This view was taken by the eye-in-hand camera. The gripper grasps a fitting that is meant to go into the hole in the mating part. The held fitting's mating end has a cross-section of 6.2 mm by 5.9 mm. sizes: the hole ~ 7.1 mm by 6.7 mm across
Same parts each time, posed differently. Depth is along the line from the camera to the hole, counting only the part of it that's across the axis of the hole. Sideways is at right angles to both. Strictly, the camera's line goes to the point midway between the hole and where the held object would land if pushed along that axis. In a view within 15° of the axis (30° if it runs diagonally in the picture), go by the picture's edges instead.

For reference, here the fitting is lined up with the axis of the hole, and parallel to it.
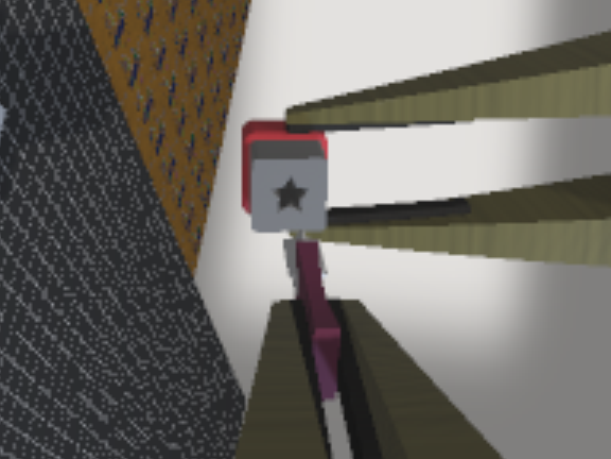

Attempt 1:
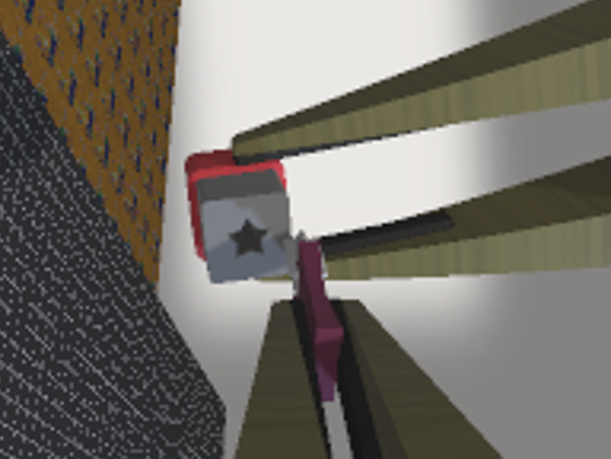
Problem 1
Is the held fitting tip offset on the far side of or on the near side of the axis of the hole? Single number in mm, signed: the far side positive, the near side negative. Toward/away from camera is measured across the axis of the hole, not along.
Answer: +4.3
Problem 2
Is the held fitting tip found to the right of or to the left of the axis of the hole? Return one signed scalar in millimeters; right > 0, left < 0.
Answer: +7.8
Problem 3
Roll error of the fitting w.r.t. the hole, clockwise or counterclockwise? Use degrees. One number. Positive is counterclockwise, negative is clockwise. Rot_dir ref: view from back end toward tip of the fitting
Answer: -9
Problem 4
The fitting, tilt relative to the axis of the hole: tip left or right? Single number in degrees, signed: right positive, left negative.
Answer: +5

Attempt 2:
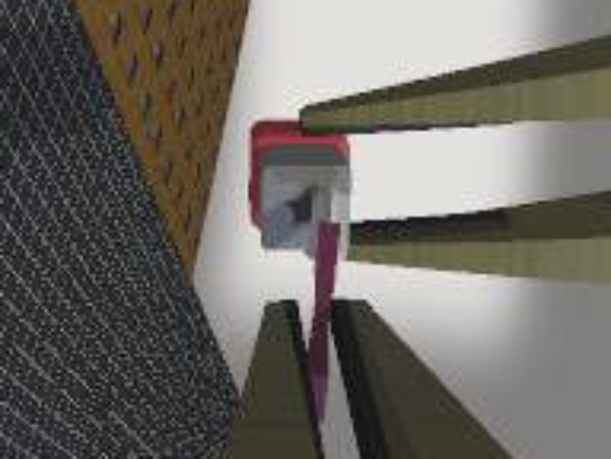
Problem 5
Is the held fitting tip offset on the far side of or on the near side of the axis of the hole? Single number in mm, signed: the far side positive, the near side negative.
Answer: -1.2
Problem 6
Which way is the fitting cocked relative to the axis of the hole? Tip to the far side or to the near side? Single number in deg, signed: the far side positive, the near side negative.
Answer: -18
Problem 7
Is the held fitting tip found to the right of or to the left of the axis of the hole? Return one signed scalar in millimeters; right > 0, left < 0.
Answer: +4.6
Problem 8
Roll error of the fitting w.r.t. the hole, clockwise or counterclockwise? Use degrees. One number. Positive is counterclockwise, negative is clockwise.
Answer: 0
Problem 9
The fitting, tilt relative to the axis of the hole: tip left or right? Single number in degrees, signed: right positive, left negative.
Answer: +15

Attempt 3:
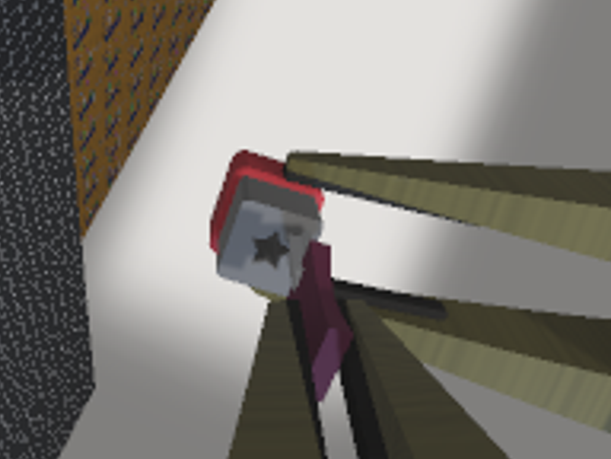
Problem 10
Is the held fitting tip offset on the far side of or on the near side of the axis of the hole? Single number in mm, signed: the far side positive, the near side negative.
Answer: -0.6
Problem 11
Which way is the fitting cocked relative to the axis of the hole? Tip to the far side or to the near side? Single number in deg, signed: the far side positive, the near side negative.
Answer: 0
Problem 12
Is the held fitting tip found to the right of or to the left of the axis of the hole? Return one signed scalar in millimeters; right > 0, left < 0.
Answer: +5.7
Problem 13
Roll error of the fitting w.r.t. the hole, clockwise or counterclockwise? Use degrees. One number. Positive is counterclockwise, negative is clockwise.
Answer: 0
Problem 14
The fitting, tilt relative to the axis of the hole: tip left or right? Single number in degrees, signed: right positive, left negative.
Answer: 0

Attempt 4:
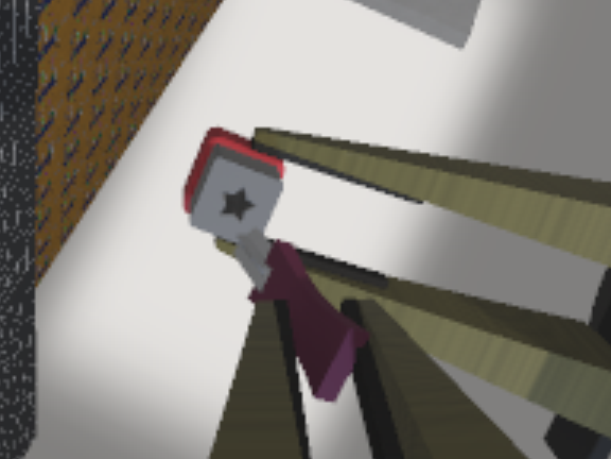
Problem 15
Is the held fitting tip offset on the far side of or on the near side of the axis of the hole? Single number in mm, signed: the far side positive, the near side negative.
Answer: -1.2
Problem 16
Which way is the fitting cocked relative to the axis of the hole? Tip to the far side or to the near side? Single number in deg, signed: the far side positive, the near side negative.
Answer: -9
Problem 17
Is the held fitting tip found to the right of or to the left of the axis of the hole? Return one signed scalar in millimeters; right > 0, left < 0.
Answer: +0.9
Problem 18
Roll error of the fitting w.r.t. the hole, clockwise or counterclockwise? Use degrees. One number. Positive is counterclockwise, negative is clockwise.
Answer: -1
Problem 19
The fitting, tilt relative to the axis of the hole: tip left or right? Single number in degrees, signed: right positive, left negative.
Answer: -13

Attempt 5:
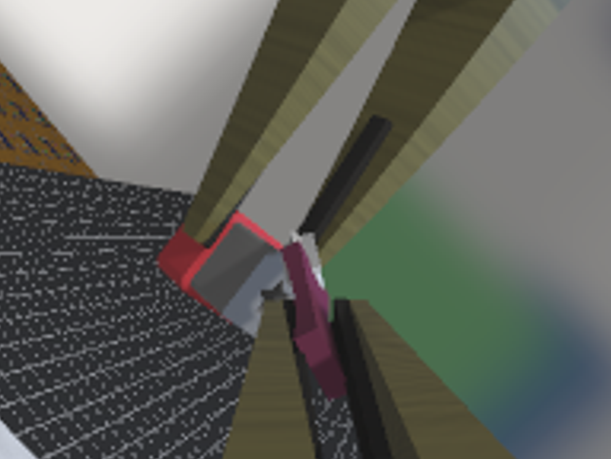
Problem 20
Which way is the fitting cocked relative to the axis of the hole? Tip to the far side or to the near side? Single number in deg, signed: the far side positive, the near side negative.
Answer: +23
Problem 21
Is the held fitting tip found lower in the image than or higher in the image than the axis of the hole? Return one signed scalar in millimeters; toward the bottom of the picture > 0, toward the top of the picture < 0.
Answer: -10.3
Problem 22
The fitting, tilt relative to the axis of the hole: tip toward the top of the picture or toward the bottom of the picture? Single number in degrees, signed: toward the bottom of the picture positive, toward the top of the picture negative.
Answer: -17

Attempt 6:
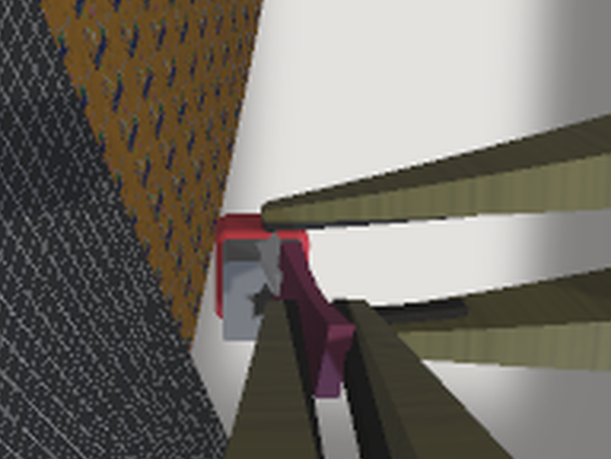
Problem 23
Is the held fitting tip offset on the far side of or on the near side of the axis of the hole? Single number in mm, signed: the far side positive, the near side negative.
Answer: -10.6
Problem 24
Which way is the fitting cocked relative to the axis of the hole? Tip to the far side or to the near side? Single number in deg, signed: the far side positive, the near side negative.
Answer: -4
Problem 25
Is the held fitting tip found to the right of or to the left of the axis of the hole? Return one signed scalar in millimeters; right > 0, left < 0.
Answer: +2.5
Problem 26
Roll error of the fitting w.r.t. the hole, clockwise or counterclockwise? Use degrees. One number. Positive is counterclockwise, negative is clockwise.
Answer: -7
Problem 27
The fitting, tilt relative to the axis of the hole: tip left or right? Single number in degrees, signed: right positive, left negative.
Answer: -8

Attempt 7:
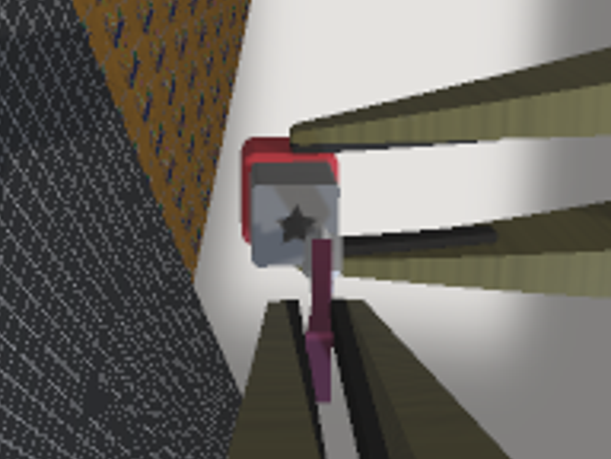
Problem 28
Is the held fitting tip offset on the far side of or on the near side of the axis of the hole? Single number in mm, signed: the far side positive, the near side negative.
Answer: +2.7
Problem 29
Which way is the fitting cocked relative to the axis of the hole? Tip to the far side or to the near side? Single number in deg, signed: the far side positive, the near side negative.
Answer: 0
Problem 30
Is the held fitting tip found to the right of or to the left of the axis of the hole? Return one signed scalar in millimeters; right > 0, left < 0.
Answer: +4.1
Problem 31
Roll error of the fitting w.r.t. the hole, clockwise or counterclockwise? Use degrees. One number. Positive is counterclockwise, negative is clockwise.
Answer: +3
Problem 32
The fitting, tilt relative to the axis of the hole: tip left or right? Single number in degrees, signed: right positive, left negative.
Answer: +7
